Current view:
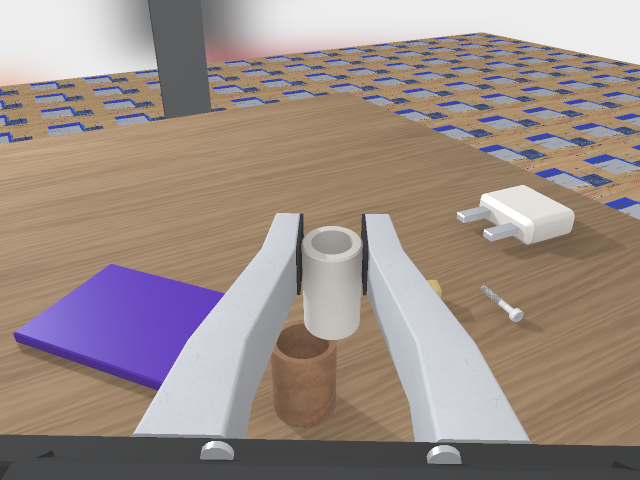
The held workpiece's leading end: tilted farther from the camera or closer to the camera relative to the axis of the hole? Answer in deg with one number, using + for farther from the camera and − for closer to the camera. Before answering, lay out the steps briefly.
If it were straight, the held workpiece would be seen about 52° from end-on
It's seen about 47° from end-on
Its tail end leans 52 - 47 = 5° closer to the camera, so its leading end points farther from the camera
So: 5

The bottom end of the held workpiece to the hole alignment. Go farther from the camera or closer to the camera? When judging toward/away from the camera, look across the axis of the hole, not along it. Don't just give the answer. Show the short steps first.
Leading end at [331, 320], hole at [303, 340]
Gap along the axis ≈ 10.2 mm
Pushed straight in, it lands at [331, 345]
Its miss has a component of 4.8 px closer to the camera
Scale that way ≈ 2.03 px/mm
Offset = 4.8 / 2.03 = 2.4 mm
So: Farther
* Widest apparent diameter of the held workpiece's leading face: 55 px
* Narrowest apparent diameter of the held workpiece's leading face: 38 px
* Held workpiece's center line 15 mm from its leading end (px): [332, 283]
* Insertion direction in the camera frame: [0.00, 0.87, 0.50]
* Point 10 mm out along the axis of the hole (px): [302, 316]
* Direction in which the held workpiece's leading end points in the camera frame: [0.01, 0.82, 0.57]
